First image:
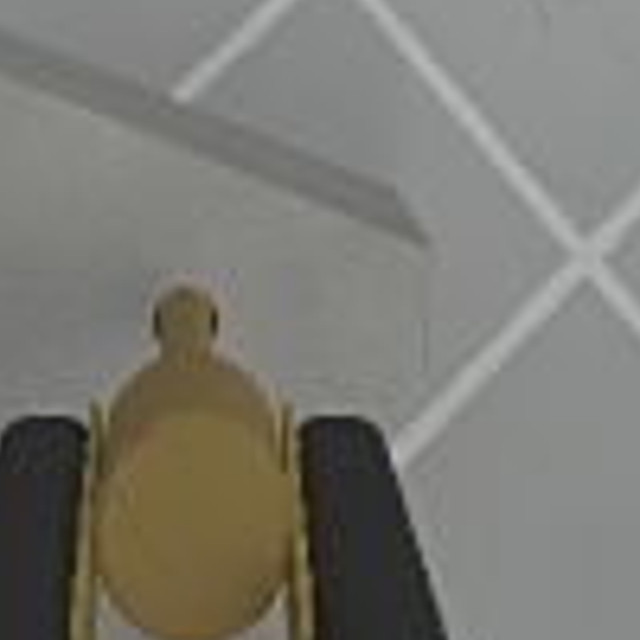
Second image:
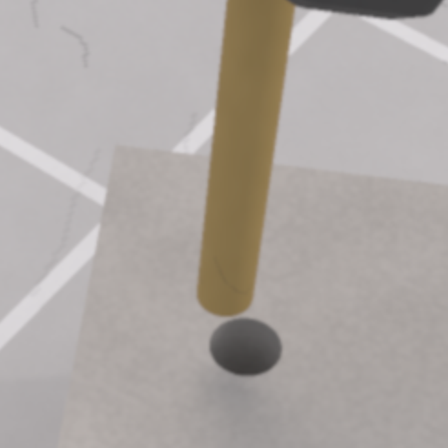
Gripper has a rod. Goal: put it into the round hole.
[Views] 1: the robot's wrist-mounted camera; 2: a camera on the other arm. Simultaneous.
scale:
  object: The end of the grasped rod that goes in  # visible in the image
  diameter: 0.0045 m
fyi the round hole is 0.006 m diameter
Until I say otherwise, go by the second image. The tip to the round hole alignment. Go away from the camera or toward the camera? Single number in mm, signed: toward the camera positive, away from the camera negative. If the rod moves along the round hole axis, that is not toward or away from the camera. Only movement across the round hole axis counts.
-0.9
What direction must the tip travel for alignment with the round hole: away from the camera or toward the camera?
Away
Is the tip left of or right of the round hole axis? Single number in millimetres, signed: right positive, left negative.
-2.2
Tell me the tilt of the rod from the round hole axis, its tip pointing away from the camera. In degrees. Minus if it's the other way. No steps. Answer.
0
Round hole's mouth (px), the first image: [185, 323]
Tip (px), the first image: [185, 313]
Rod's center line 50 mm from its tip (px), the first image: [192, 514]
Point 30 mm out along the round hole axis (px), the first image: [186, 426]
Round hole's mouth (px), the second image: [245, 346]
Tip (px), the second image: [224, 296]
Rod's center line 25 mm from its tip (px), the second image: [253, 59]
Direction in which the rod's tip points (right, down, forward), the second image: [0.01, 0.53, 0.85]
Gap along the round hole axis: 7.1 mm
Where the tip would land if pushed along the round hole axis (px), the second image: [217, 351]
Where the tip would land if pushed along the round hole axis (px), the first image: [185, 294]
